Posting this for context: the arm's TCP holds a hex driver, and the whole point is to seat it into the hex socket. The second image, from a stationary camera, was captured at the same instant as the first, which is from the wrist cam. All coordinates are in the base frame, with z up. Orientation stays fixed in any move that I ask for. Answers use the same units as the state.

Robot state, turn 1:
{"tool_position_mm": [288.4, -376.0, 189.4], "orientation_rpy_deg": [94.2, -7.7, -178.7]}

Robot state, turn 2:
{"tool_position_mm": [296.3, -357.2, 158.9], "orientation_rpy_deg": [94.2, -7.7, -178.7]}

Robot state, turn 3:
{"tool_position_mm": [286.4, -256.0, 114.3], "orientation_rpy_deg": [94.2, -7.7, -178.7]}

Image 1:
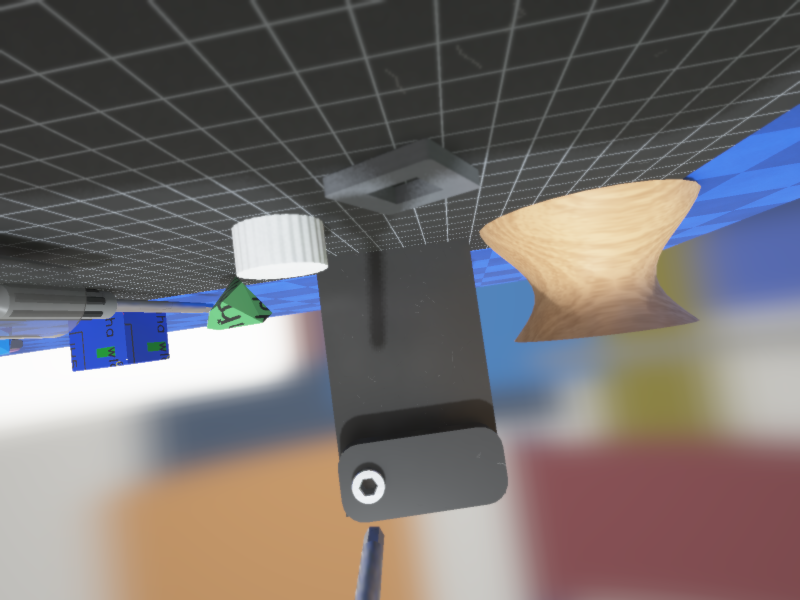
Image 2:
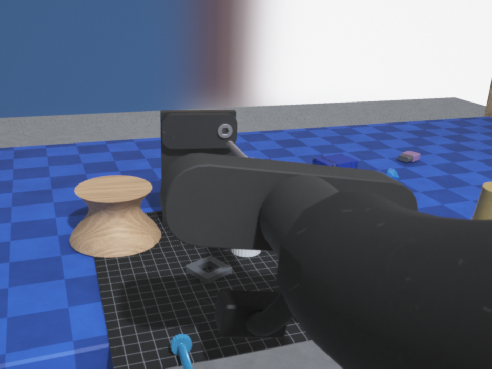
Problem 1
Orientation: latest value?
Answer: [94.2, -7.7, -178.7]

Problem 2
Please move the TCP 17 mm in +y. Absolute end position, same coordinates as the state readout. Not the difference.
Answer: [286.4, -239.0, 114.3]
